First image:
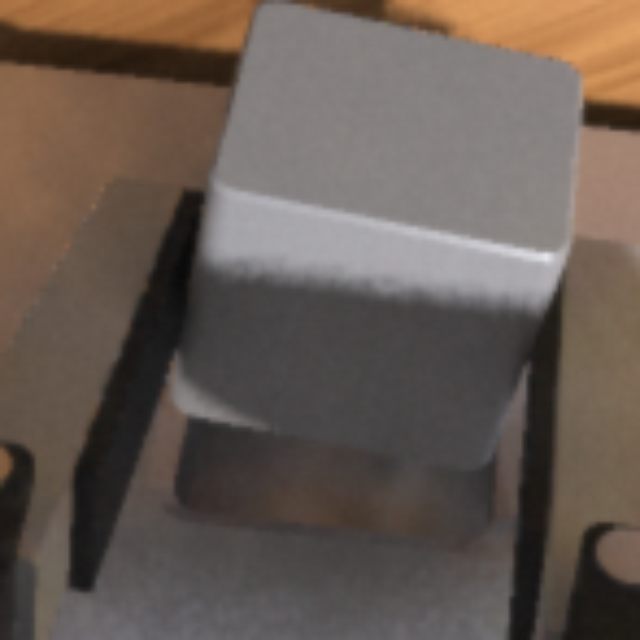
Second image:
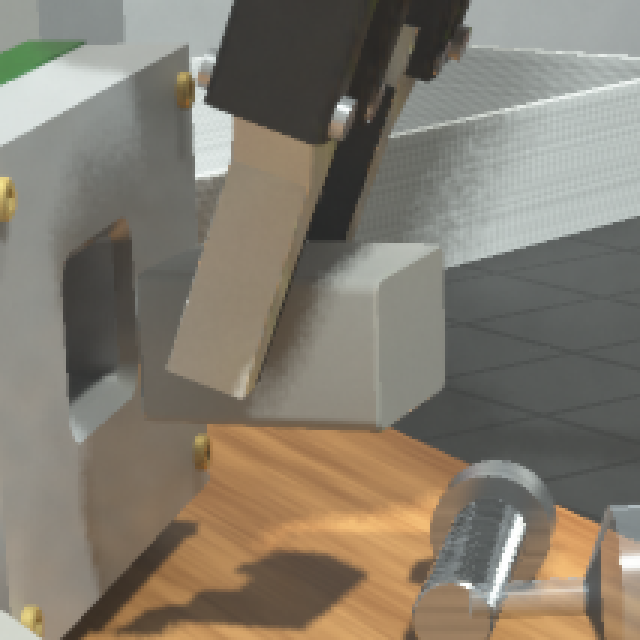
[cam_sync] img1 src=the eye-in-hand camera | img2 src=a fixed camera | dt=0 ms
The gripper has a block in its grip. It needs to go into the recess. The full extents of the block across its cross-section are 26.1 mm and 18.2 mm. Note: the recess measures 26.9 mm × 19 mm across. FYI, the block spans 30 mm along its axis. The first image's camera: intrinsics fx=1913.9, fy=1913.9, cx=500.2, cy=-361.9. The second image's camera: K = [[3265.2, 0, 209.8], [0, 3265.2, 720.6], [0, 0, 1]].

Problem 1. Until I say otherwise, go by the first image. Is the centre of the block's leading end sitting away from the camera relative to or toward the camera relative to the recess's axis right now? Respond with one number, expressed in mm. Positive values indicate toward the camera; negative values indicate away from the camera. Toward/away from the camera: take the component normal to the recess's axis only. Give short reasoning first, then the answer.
The first image: leading end at (346, 342), recess at (345, 406)
The second image: leading end at (179, 328), recess at (101, 327)
Let g be the gap along the axis, d the offset away from the first image's camera, and s the offset to the right in the first image
s ≈ -0.2 mm
In the first image it looks 4.9 mm out along the axis: 0.5 g + 0.86 d = 4.9
In the second image it looks 9.4 mm out along the axis: 0.96 g + 0.09 d - 0.27 s = 9.4
Solving: g = 9.7 mm, d = 0.0 mm
Answer: 0.0
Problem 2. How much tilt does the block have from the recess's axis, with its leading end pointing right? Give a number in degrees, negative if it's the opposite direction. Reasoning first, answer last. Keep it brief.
Leading end at (346, 342)
20 mm back along its center line: (384, 200)
If it were straight, that would be at (353, 195)
The difference has a component of 32.0 px right
At about 13.12 px/mm, that's 32.0 / 13.12 = 2.4 mm
Its back end leans asin(2.4 / 20) = 7° that way, so its leading end points left
Answer: -7
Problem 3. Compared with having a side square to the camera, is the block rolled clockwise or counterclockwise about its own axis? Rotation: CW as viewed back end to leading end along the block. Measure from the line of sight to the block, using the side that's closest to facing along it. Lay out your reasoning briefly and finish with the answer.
Across its leading end, its midline runs from (196, 312) to (495, 372)
Square to the camera, that would run from (200, 302) to (493, 383)
So it's rolled about 4° counterclockwise
Answer: Counterclockwise
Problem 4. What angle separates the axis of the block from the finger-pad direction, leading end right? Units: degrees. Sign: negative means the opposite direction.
-7
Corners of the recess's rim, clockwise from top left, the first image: (212, 292), (509, 325), (492, 532), (166, 495)
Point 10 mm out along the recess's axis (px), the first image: (348, 341)
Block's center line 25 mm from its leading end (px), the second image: (373, 335)
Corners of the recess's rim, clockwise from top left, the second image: (65, 273), (126, 230), (134, 378), (75, 430)
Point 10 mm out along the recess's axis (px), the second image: (180, 328)
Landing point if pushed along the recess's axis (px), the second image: (102, 327)
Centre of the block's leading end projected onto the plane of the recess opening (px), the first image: (343, 406)
